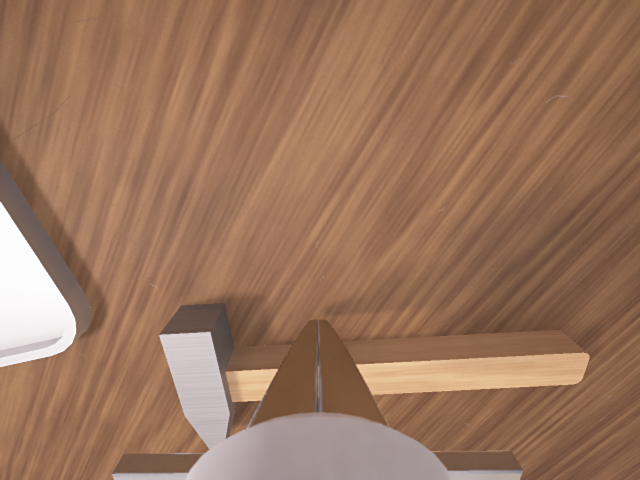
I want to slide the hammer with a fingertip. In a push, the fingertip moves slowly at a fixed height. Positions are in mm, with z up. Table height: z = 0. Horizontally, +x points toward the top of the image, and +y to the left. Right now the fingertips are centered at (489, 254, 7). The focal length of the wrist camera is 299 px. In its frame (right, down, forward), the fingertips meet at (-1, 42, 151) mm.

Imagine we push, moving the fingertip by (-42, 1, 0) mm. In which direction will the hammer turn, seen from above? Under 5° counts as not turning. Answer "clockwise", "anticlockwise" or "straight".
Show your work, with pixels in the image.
The push goes from (318, 323) to (316, 386).
In the image, it goes mostly down.
The center of mass is at (232, 373). Projected to the push's height, it's at (234, 367).
The push's line passes right of the center of mass.
Pushing down, right of the center of mass, turns it clockwise.
Answer: clockwise

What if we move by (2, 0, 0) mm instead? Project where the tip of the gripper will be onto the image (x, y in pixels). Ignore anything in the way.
(318, 320)

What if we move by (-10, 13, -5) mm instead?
(294, 331)

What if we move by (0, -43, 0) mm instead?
(403, 322)
